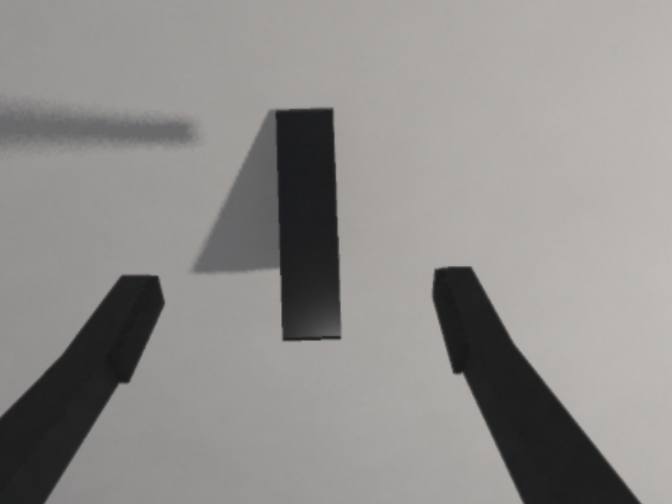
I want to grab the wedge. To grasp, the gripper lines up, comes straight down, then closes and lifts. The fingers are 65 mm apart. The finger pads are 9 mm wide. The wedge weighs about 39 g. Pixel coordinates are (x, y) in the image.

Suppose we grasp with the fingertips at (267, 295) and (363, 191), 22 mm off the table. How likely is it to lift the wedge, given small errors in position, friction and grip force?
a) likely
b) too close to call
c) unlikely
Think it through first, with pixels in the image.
Way in: clear.
The fingers overlap it by 20 mm from their tips.
They meet a corner or a slope.
That's too steep for friction to hold.
Answer: c
